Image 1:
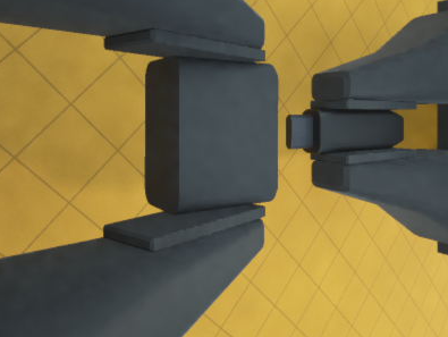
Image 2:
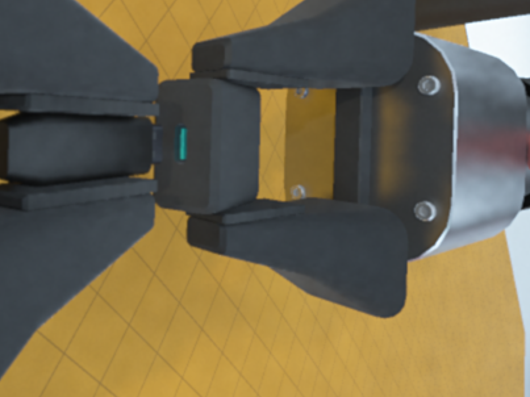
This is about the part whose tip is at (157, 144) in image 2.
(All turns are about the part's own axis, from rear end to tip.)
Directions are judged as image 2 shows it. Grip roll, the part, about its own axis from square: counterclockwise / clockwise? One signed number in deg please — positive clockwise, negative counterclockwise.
0
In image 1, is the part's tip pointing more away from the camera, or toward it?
Toward
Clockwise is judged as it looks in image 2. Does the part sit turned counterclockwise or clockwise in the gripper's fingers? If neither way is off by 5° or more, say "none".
none
